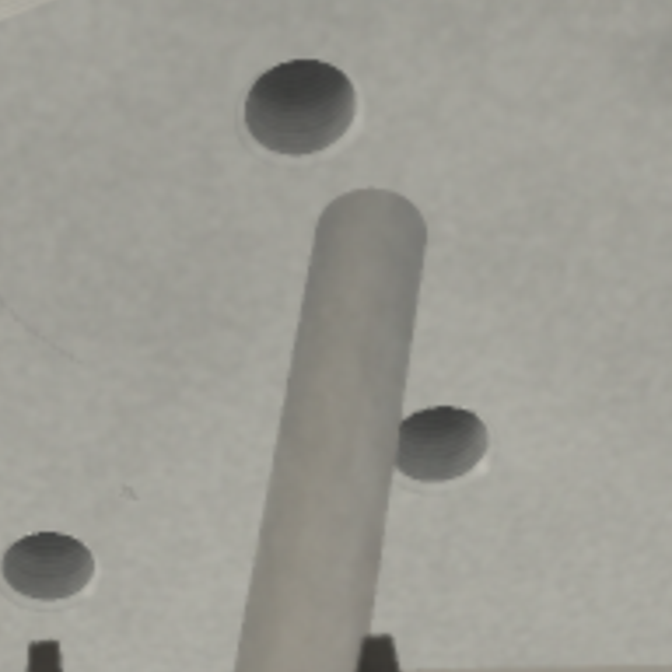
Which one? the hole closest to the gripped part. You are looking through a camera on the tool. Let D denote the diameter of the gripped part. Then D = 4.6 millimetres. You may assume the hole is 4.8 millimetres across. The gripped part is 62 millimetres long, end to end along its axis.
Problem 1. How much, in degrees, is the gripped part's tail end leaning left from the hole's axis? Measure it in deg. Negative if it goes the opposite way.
8.9

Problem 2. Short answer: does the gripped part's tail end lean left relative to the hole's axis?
Yes

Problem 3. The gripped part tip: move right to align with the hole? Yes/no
No

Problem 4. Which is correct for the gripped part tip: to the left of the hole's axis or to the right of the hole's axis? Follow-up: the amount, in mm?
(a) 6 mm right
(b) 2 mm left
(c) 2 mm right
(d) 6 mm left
c
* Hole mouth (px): (300, 114)
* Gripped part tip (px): (370, 235)
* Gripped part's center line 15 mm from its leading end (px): (331, 475)
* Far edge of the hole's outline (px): (305, 160)
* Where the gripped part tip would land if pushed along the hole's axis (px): (359, 109)
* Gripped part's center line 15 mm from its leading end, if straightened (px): (394, 480)
